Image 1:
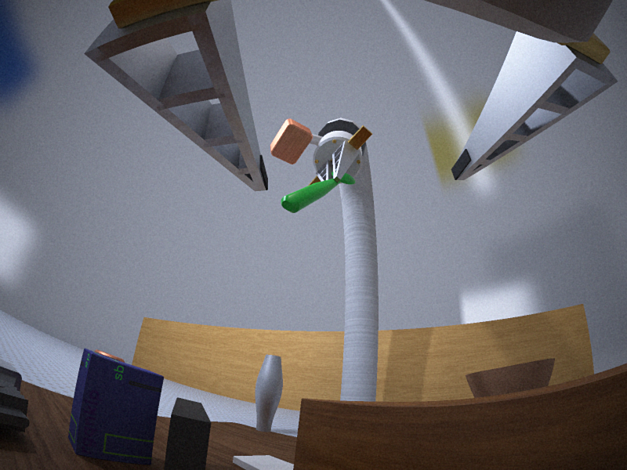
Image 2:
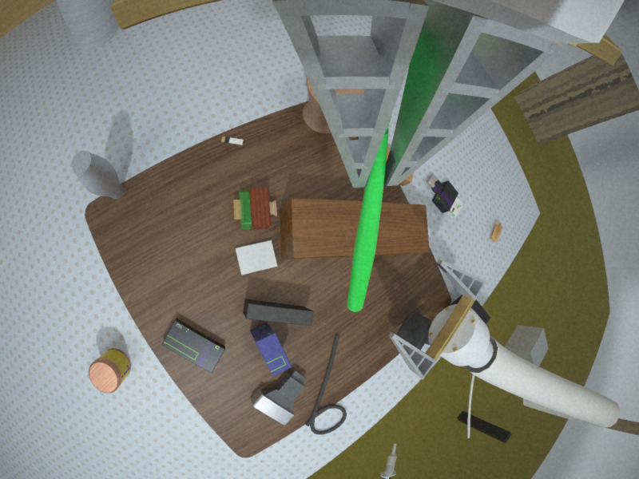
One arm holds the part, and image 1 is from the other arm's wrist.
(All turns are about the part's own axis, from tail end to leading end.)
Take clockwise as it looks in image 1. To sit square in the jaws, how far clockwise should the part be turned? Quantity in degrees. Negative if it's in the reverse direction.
17
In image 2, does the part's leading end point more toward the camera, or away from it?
Away
